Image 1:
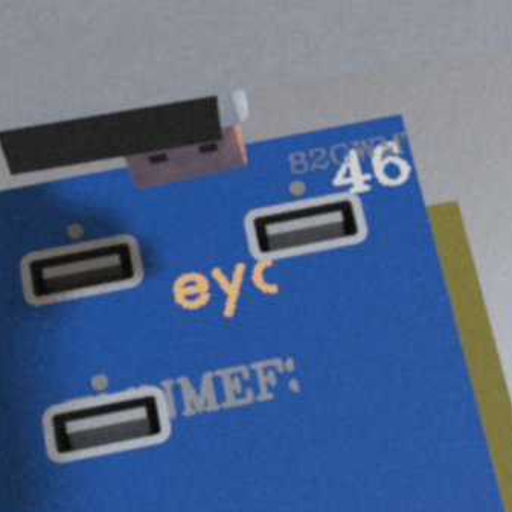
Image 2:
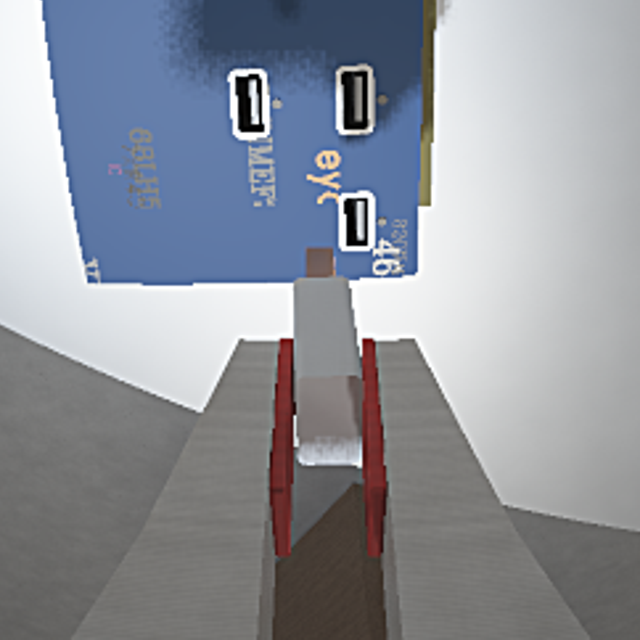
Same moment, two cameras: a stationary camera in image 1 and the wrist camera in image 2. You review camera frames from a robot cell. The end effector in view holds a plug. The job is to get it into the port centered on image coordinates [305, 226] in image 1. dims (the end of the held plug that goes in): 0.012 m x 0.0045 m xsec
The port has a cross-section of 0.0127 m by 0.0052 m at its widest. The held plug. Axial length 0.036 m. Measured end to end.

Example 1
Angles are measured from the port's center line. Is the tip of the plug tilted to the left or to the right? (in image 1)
The tip is tilted to the right.

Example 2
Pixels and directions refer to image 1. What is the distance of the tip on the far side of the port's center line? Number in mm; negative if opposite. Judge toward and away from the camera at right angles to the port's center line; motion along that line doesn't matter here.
-10

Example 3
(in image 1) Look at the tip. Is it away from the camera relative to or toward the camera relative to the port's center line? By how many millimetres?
toward, 10 mm

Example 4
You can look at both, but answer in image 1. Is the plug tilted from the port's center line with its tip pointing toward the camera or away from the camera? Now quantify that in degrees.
0°

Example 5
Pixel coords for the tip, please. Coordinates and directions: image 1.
(189, 160)

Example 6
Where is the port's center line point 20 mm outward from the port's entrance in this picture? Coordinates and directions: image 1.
(299, 148)

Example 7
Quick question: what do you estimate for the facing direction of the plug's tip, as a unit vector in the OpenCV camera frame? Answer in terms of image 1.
[0.11, 0.47, 0.88]

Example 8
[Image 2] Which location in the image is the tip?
(319, 278)

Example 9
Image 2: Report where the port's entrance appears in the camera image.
(356, 222)

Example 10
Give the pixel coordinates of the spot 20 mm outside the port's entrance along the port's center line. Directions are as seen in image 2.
(364, 276)

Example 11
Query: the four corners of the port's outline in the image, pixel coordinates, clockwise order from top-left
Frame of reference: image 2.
(344, 197), (368, 196), (368, 246), (345, 247)

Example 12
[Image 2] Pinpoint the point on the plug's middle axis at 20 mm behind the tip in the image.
(324, 349)

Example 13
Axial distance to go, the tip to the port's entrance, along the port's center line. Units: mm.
38 mm

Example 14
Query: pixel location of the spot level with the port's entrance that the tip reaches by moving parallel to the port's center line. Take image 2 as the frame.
(312, 170)

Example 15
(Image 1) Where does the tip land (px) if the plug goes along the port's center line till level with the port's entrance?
(215, 310)
